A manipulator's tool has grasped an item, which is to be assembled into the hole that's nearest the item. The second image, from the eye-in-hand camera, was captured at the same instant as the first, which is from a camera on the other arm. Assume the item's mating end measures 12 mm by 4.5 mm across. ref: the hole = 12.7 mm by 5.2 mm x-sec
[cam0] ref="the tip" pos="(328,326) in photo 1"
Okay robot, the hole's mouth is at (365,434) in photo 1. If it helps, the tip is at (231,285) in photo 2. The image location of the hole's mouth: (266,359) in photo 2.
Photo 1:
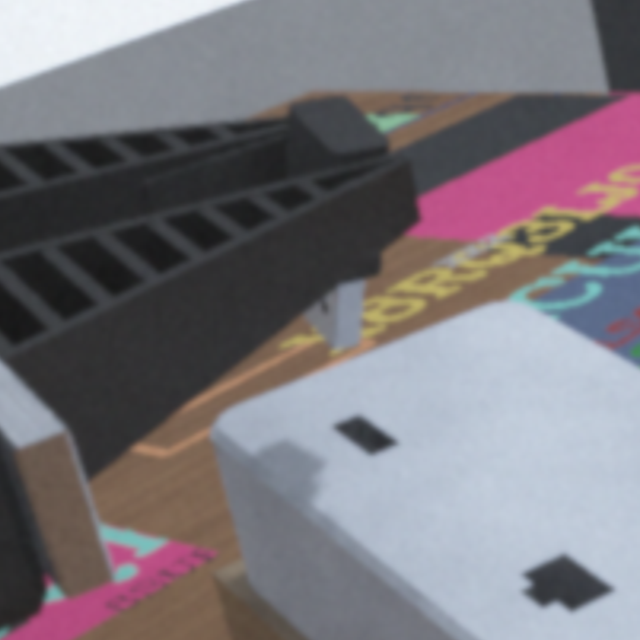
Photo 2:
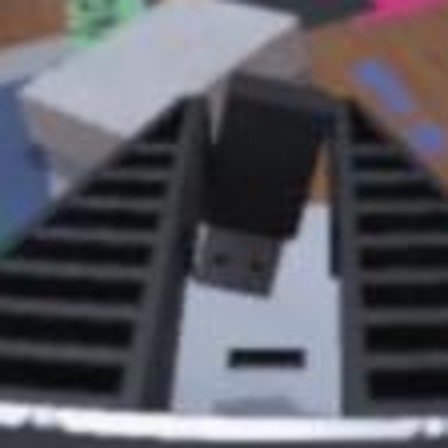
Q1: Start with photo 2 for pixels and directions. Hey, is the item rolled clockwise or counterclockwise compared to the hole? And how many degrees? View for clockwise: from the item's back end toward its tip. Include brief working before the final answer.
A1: Across its tip, its midline runs from (193,277) to (270,293)
Matched to the hole, that would run from (193,278) to (270,292)
So it's rolled about 2° clockwise
Final answer: 2° clockwise
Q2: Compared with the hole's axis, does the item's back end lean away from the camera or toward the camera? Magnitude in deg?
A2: 8° away
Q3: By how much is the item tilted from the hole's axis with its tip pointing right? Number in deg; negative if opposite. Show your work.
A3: Tip at (231,285)
30 mm back along its center line: (275,113)
If it were straight, that would be at (223,123)
The difference has a component of 52.3 px right
At about 7.22 px/mm, that's 52.3 / 7.22 = 7.2 mm
Its back end leans asin(7.2 / 30) = 14° that way, so its tip points left
Final answer: -14
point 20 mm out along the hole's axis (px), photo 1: (339,316)
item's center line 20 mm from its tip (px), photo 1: (334,209)
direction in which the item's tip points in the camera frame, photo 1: [-0.17, 0.74, 0.65]
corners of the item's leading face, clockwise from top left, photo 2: (194,269), (270,285), (270,301), (191,285)
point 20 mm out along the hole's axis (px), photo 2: (263,268)
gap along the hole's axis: 16.6 mm
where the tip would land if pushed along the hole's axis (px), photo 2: (236,359)
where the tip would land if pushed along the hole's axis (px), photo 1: (349,423)
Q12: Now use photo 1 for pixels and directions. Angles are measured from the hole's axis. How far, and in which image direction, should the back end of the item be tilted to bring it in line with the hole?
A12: 13° to the left
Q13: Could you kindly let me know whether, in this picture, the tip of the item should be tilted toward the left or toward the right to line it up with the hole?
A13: The tip should be tilted toward the right.
